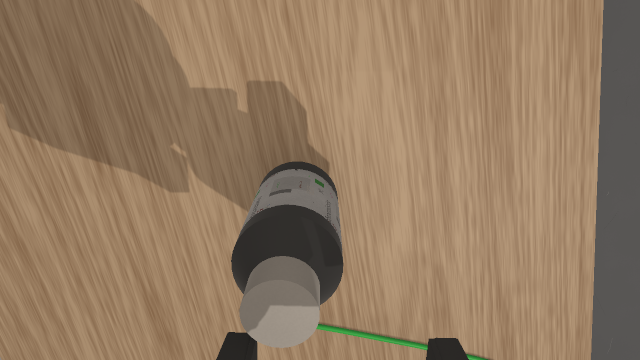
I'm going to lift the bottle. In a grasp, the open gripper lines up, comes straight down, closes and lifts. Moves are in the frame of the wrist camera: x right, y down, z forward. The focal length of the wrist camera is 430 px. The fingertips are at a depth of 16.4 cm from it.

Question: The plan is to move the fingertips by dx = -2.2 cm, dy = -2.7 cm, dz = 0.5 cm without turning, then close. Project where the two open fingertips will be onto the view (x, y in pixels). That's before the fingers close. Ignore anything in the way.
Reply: (203, 281) and (367, 286)

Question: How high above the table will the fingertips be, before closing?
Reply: 9.0 cm

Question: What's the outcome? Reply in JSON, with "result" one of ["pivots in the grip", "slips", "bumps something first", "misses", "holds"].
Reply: {"result": "holds"}

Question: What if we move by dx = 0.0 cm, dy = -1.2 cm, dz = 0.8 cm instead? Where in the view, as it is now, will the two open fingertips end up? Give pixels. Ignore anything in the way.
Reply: (260, 317) and (420, 321)

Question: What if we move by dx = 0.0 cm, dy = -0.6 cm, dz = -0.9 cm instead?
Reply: (254, 347) and (431, 352)
